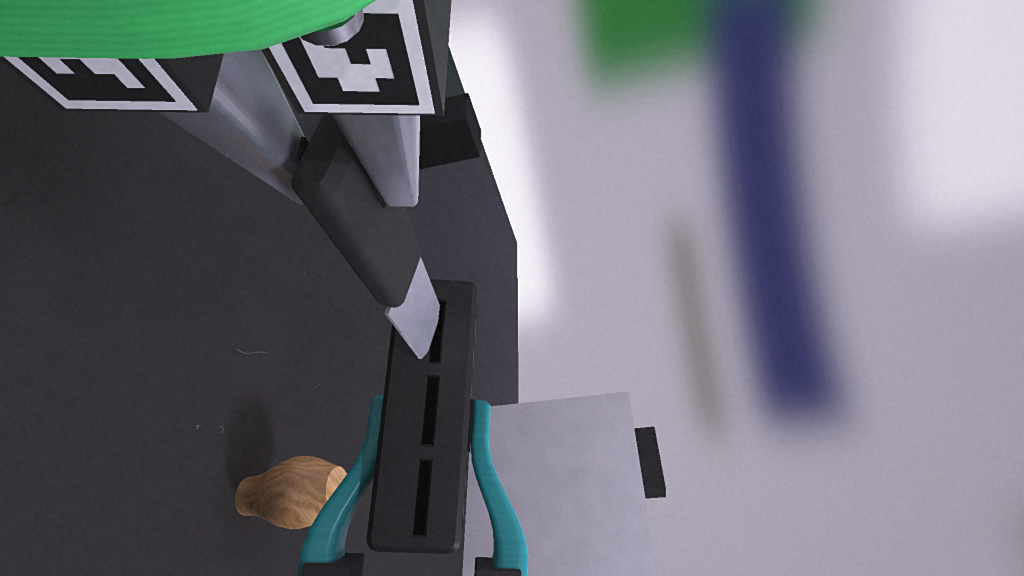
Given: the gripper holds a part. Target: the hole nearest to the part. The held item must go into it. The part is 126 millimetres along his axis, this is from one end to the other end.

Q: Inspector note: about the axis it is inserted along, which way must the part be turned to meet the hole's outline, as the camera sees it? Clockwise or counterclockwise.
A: counterclockwise

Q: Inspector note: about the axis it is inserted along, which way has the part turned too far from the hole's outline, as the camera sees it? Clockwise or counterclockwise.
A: clockwise

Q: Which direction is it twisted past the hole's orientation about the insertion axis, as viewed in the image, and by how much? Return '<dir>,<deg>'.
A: clockwise,13

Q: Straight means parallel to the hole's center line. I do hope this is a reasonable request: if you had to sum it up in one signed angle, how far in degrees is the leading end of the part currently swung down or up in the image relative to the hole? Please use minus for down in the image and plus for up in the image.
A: -2°

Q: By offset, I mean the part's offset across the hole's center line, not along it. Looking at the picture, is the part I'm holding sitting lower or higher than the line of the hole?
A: lower

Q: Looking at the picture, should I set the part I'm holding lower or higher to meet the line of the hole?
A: higher

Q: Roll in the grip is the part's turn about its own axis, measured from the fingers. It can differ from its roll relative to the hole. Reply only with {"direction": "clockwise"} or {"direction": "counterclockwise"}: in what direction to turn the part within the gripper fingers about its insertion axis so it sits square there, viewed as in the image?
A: {"direction": "counterclockwise"}

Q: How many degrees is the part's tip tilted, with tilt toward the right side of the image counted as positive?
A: 4°

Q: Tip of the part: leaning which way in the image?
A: Right

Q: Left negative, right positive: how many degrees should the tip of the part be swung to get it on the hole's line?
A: -4°

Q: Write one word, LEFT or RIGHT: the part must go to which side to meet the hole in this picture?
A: RIGHT

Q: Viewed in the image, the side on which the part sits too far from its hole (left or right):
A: Left

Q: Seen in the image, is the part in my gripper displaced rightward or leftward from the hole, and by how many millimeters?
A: Leftward, 1.7 mm
